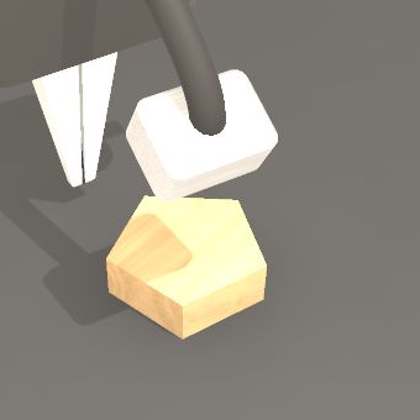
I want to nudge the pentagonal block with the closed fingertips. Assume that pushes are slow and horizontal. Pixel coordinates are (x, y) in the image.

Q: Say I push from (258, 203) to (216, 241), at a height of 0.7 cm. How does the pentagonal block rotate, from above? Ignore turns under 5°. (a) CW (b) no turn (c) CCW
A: b
